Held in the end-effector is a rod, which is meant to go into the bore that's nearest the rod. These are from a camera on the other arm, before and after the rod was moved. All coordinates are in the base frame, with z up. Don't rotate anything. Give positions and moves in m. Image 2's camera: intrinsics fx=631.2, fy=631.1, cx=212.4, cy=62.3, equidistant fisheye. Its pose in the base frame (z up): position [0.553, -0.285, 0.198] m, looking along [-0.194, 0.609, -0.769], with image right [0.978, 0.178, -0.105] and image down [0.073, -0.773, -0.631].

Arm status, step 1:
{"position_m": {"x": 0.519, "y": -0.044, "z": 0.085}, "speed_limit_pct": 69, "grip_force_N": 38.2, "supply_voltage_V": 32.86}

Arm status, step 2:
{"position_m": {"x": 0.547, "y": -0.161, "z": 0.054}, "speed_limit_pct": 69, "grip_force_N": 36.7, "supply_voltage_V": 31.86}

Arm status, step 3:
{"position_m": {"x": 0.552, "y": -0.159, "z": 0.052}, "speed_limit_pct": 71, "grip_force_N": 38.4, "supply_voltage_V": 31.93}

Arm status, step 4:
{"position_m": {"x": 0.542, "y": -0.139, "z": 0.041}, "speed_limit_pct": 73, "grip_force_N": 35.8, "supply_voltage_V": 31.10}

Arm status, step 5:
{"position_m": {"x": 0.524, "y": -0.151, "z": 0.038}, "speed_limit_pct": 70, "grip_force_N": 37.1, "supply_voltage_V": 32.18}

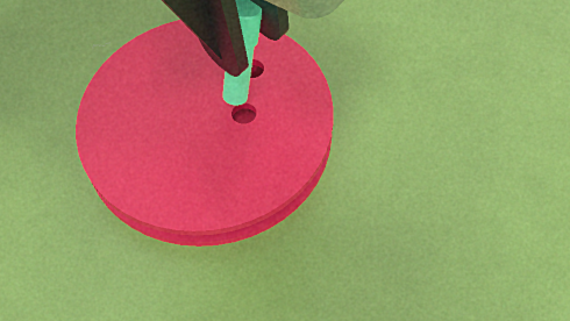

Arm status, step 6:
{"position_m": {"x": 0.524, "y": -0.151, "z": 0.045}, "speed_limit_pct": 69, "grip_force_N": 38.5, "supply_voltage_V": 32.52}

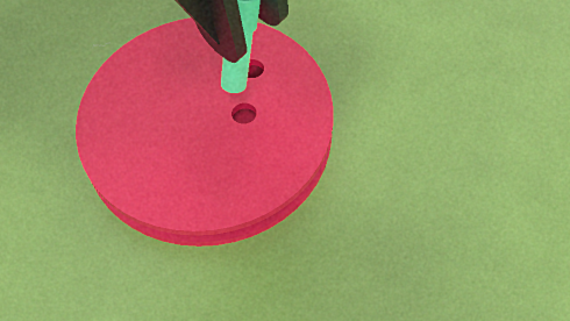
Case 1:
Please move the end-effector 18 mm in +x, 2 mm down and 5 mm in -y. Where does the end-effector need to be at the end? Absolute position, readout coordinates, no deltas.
{"x": 0.542, "y": -0.156, "z": 0.043}
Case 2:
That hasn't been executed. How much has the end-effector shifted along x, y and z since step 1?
{"x": 0.005, "y": -0.107, "z": -0.040}
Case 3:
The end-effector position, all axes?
{"x": 0.524, "y": -0.151, "z": 0.045}
